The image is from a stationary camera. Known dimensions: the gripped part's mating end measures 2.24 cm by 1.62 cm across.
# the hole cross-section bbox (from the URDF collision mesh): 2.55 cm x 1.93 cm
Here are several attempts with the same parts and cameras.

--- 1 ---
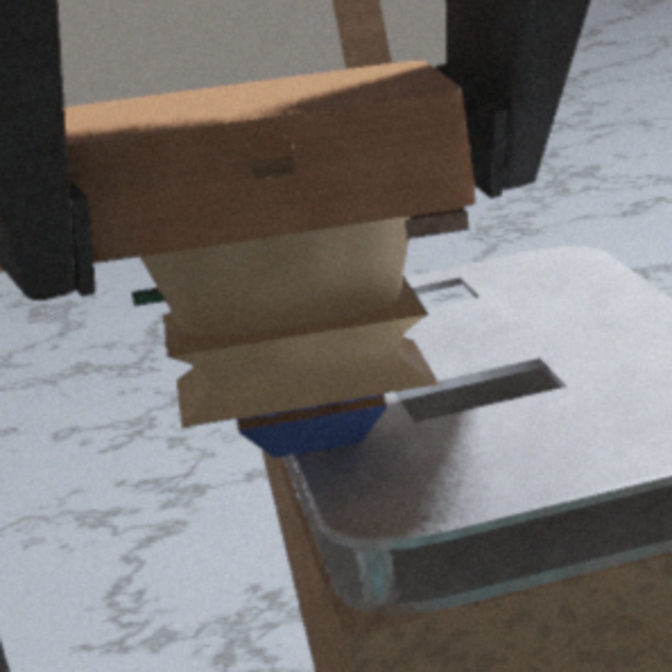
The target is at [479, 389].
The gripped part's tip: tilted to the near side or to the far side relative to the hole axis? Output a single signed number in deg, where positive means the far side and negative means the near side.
-0.1
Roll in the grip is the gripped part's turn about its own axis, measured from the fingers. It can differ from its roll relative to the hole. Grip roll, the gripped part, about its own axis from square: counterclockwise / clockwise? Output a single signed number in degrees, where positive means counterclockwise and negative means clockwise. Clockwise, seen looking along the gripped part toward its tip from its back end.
-21.6
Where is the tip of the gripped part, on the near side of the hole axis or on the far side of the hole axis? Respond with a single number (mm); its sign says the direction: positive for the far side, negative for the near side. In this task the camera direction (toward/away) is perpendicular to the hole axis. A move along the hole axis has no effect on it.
-12
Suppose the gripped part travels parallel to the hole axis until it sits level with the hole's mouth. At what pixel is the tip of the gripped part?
[315, 444]
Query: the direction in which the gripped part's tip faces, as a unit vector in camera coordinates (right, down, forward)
[0.10, 0.92, 0.38]
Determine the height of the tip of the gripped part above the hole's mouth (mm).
0

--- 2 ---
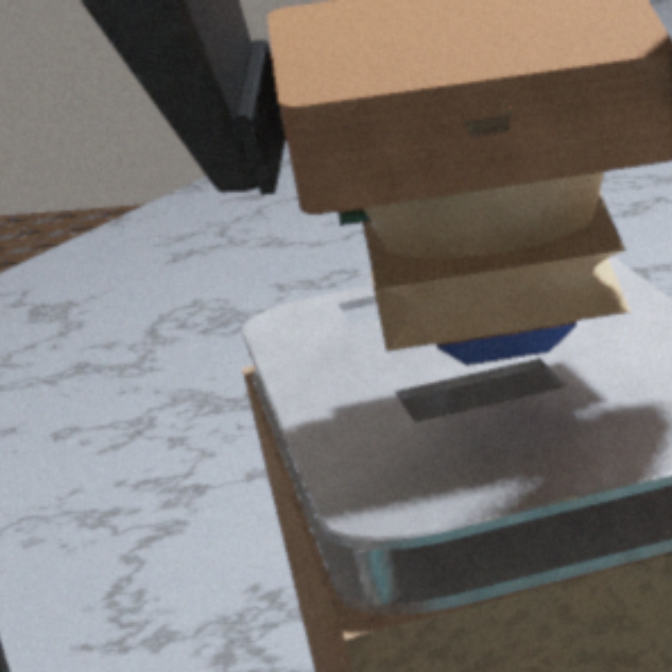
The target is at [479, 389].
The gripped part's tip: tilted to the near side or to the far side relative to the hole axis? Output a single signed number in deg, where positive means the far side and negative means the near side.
13.8
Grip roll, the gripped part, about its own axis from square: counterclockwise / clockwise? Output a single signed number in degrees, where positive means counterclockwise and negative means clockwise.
14.6
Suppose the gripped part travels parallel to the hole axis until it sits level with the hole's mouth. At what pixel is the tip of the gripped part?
[510, 384]
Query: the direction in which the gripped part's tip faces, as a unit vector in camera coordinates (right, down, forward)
[0.06, 0.80, 0.59]
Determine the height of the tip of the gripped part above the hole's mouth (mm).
7

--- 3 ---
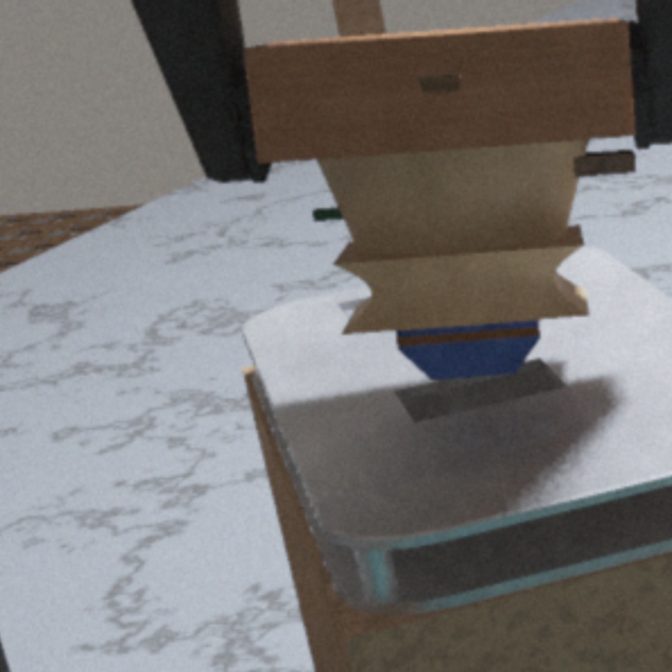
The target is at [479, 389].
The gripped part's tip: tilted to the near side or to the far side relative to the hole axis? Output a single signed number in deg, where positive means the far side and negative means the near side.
-5.6
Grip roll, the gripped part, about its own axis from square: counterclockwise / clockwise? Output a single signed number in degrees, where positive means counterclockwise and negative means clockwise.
0.1
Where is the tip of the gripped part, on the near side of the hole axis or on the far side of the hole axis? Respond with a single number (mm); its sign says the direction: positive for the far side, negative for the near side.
-3
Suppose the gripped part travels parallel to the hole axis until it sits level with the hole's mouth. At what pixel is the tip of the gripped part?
[478, 395]
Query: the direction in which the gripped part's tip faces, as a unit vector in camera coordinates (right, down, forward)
[0.07, 0.96, 0.29]
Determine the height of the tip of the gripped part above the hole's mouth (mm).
4

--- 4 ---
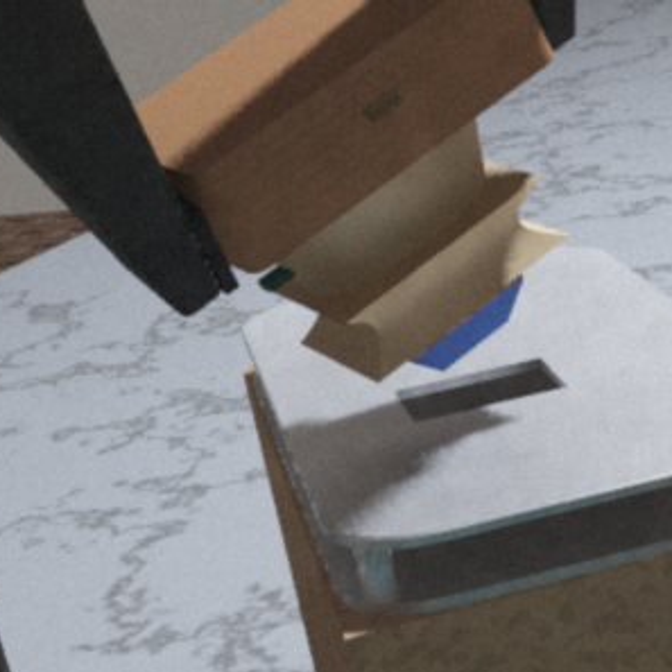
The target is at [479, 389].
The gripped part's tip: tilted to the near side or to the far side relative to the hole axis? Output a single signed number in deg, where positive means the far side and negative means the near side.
12.3
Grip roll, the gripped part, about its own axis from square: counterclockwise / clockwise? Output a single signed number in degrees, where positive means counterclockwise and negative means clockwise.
0.0
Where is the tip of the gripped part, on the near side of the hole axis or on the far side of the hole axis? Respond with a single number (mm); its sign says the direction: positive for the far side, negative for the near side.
-6
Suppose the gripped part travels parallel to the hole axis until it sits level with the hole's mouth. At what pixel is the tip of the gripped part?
[472, 402]
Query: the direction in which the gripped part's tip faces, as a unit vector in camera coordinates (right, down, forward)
[0.38, 0.73, 0.57]
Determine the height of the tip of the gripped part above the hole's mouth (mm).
10

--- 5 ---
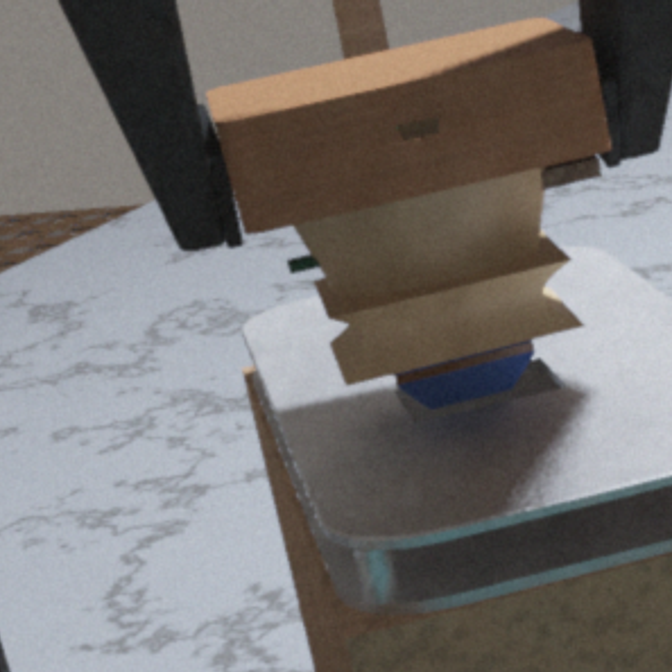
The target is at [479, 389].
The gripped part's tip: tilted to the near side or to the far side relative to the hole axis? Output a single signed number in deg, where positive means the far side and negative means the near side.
0.1
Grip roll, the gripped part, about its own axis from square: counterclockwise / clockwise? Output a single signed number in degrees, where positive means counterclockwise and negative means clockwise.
-3.9
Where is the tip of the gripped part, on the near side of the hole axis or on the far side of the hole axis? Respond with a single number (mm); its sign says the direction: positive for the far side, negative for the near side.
-1
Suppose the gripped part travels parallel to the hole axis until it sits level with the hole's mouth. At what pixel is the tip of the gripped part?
[467, 393]
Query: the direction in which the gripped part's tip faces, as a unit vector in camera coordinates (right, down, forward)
[0.18, 0.90, 0.39]
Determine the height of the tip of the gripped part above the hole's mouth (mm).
0

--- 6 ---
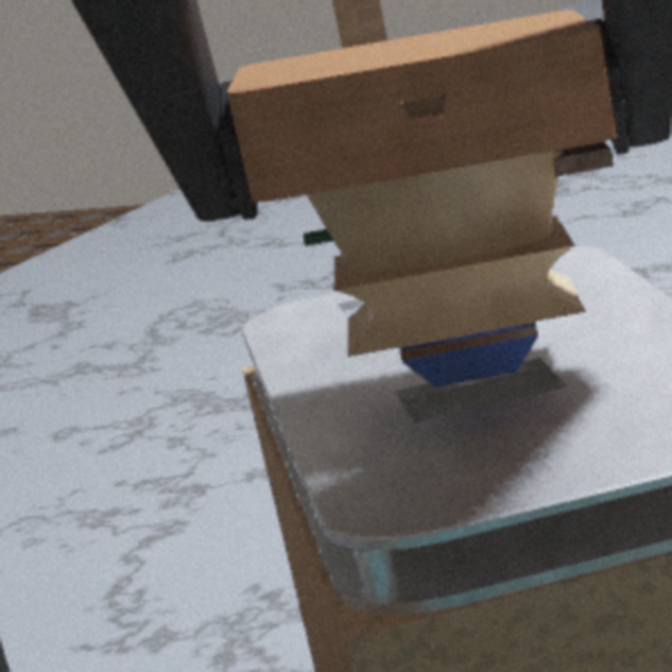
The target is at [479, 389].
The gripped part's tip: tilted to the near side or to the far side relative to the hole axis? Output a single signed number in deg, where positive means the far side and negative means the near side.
-1.4
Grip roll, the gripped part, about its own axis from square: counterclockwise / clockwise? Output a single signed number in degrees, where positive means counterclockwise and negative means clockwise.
2.0
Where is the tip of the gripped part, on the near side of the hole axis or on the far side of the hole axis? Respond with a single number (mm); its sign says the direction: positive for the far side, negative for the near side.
5
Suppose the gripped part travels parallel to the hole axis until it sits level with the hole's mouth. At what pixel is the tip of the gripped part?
[475, 380]
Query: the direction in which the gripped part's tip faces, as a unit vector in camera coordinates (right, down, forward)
[0.15, 0.92, 0.36]
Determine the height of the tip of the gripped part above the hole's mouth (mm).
1

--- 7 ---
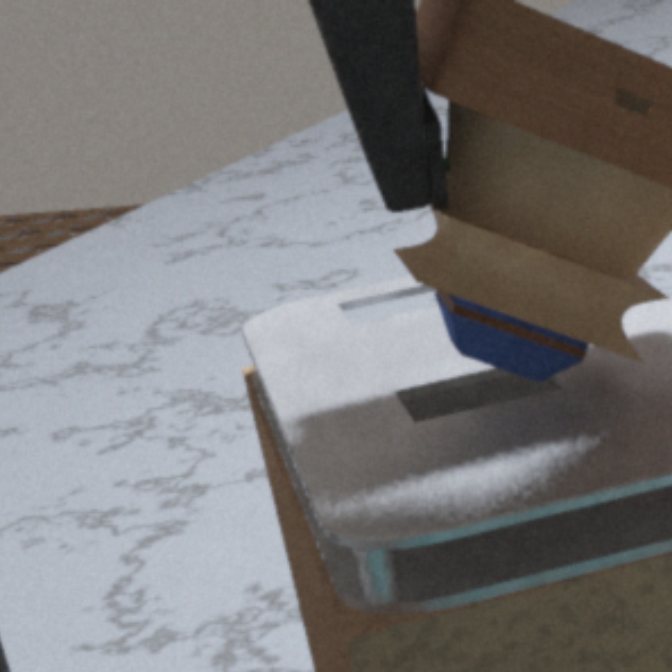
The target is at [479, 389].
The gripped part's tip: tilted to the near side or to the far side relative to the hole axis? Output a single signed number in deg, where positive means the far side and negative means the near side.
-5.5
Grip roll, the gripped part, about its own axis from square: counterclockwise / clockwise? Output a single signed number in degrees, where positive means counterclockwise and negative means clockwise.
-2.1
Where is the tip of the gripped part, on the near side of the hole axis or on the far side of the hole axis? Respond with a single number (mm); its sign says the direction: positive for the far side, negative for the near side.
-5
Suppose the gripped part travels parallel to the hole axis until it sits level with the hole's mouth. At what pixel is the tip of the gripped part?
[500, 393]
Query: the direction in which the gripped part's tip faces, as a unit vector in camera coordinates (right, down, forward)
[-0.37, 0.90, 0.22]
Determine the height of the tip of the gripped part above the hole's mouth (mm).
5

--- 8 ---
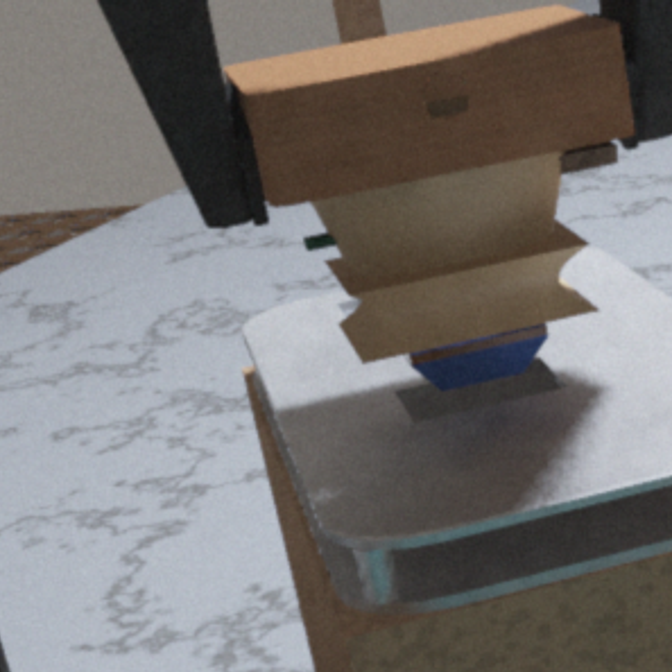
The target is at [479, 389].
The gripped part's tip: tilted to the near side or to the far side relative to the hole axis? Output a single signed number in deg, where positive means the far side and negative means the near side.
0.0
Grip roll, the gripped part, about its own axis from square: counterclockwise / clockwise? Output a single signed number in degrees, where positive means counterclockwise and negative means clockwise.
0.0
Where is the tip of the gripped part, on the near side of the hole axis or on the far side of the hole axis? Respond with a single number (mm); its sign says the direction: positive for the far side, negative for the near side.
0
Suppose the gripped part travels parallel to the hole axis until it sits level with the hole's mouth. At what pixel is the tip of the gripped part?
[479, 389]
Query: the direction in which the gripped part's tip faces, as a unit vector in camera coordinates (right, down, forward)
[0.14, 0.91, 0.39]
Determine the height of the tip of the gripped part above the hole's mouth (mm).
2
